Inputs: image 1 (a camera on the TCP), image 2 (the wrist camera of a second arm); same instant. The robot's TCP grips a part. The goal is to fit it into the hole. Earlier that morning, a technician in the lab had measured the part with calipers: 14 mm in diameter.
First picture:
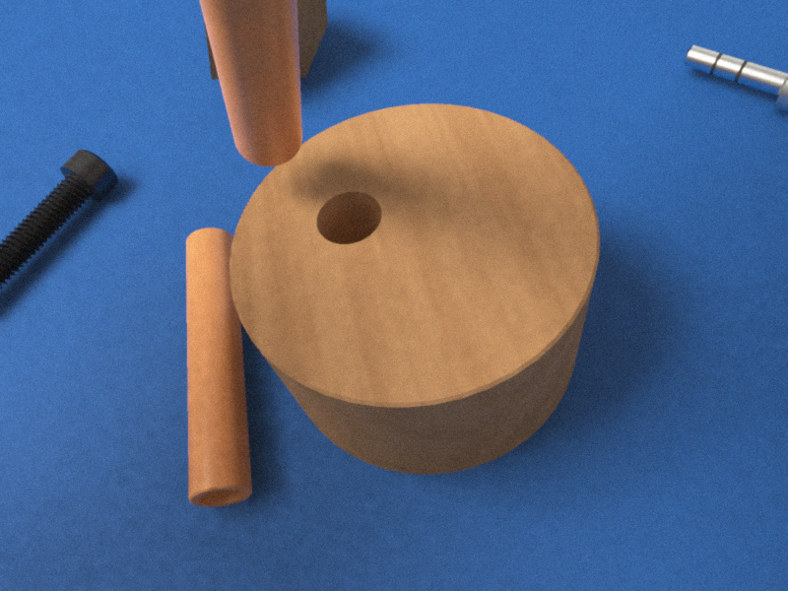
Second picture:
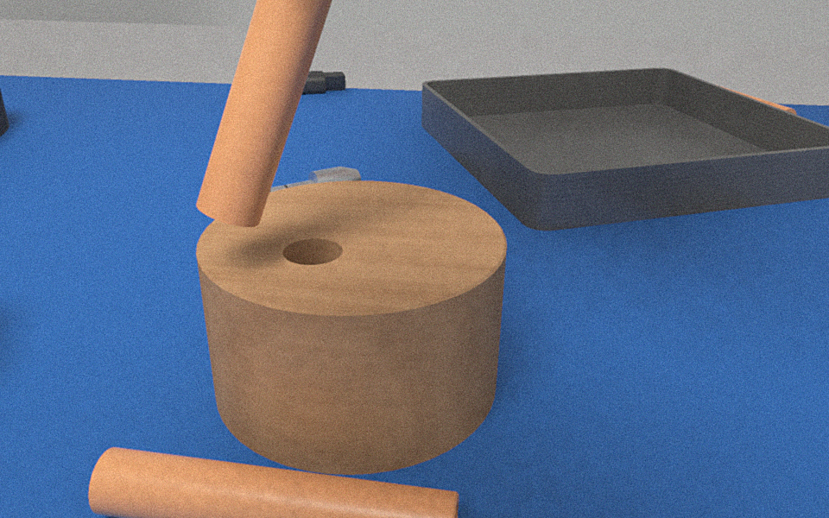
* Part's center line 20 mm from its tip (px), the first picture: [260, 78]
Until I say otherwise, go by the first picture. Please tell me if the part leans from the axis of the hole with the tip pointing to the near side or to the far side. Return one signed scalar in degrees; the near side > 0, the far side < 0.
-20.2
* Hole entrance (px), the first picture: [348, 217]
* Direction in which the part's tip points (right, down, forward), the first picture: [-0.12, 0.28, 0.95]
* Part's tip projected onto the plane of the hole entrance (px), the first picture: [287, 180]
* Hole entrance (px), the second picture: [312, 251]
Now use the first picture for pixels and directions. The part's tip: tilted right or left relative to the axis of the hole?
Left
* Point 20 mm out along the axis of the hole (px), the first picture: [326, 150]
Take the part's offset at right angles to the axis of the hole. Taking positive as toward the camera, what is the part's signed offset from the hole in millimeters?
-16 mm
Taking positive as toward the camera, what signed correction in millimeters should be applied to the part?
+16 mm
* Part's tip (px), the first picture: [268, 136]
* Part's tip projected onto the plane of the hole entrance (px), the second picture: [234, 268]
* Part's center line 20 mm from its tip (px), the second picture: [255, 127]
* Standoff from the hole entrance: 14 mm
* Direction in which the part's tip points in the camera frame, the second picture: [-0.36, 0.89, 0.29]
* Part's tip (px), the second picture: [228, 213]
